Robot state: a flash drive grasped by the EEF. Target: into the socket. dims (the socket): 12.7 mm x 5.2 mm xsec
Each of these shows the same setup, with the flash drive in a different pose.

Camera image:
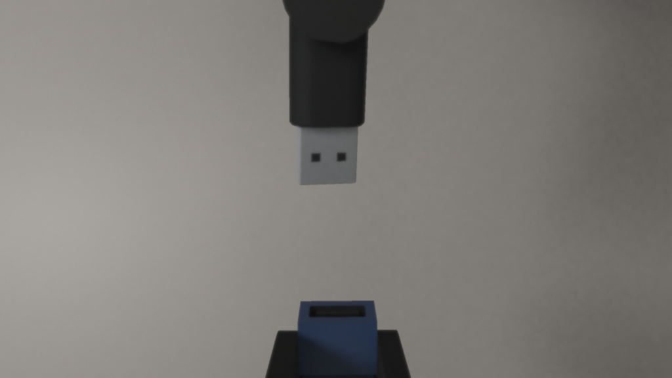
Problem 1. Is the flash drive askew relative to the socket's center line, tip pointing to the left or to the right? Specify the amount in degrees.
Left, 2°
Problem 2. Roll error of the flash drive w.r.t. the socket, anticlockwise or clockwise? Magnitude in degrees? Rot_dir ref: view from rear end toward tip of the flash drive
Anticlockwise, 13°
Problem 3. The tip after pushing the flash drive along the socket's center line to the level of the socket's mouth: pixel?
(327, 311)

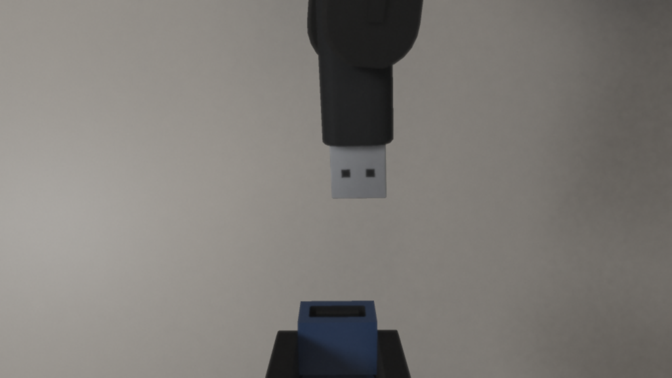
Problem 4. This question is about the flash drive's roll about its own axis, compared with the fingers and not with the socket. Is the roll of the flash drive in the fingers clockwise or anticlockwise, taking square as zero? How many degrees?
Clockwise, 19°
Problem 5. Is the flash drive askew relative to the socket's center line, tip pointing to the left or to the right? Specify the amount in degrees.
Right, 2°
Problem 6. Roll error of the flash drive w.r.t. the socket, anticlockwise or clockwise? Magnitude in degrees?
Clockwise, 6°
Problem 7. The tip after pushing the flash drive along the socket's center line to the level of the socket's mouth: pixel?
(358, 299)

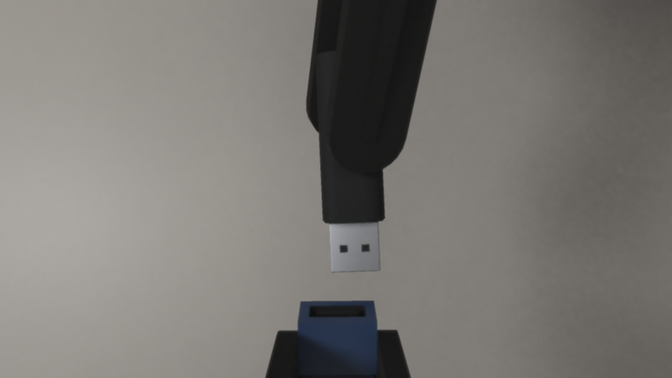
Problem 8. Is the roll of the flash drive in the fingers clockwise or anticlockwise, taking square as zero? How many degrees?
Clockwise, 19°
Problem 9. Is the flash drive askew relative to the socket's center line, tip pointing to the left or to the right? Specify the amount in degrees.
Right, 2°
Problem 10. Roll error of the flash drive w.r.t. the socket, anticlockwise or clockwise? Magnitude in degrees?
Clockwise, 4°
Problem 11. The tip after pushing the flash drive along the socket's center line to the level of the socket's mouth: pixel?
(355, 287)

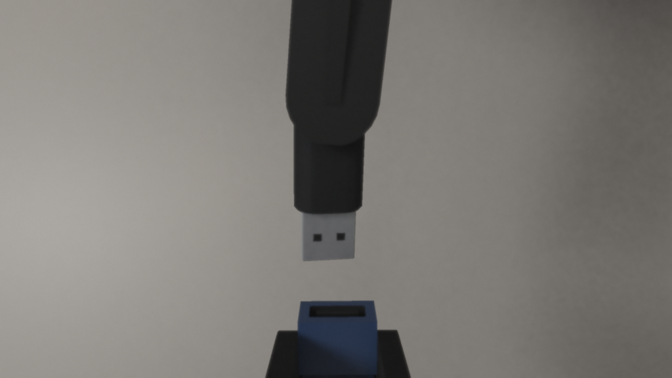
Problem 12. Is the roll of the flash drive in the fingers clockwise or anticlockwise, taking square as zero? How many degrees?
Anticlockwise, 10°
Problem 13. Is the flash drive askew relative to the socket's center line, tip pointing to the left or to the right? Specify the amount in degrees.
Left, 2°
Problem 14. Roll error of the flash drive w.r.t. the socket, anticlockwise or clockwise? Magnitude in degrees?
Anticlockwise, 10°
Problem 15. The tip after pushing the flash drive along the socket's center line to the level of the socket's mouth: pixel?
(327, 298)

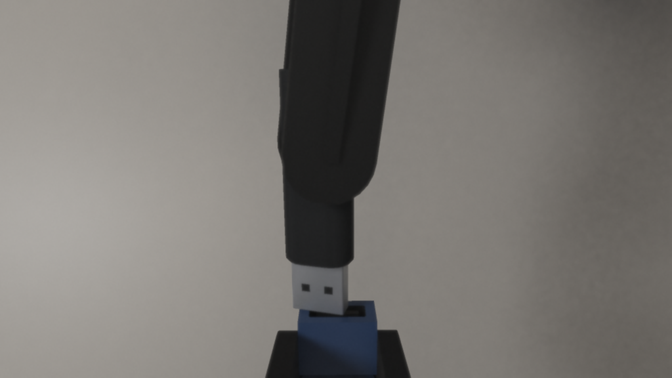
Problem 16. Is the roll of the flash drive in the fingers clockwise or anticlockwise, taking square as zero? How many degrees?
Clockwise, 26°
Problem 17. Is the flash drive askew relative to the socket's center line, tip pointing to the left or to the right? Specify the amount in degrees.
0°
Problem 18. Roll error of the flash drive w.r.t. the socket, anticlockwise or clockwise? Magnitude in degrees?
Clockwise, 16°
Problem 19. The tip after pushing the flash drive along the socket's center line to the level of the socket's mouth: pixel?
(320, 308)

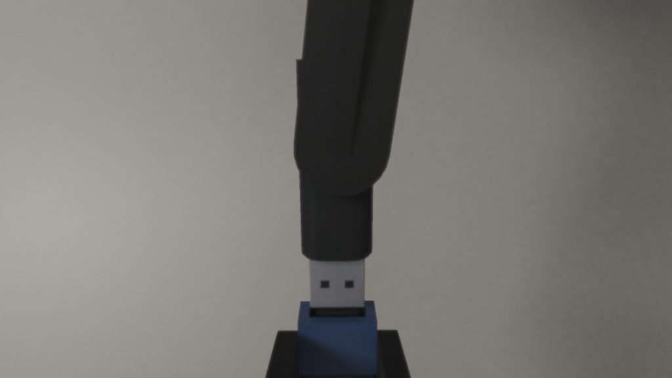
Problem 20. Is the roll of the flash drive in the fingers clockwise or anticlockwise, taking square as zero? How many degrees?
0°
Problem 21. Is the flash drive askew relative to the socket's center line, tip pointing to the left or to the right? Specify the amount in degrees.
0°
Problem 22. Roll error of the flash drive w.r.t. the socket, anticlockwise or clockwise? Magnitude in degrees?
0°
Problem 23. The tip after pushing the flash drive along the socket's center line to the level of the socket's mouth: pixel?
(337, 311)

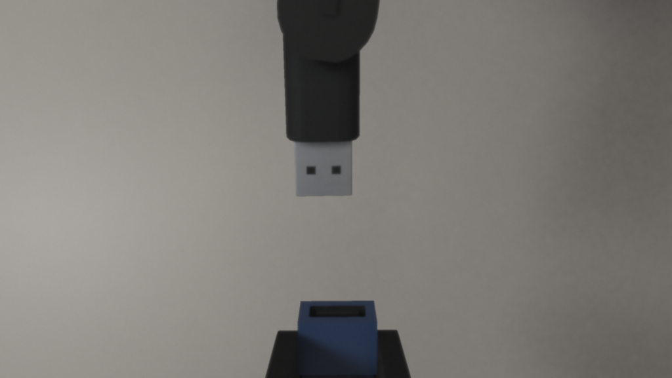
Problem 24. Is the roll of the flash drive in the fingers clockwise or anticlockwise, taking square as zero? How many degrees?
0°
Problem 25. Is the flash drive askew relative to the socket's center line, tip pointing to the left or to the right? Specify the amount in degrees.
0°
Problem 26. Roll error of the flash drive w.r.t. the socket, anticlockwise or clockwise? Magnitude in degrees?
Anticlockwise, 2°
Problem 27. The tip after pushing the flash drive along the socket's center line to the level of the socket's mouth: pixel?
(325, 304)

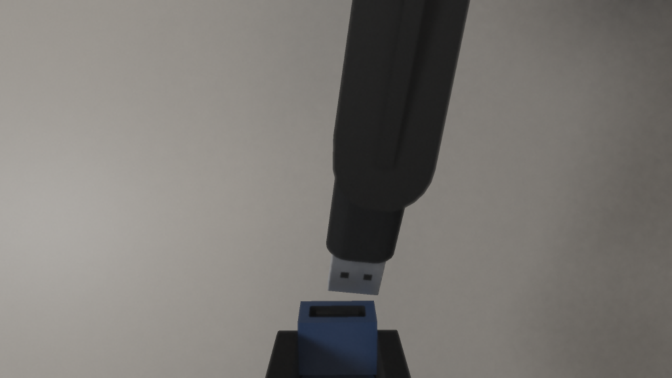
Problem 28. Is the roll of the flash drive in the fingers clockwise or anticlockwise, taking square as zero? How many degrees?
Anticlockwise, 1°
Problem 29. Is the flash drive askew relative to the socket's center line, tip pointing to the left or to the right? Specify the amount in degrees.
Left, 7°
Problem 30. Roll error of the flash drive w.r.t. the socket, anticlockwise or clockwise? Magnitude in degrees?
0°
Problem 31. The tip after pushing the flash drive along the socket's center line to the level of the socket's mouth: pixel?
(352, 296)
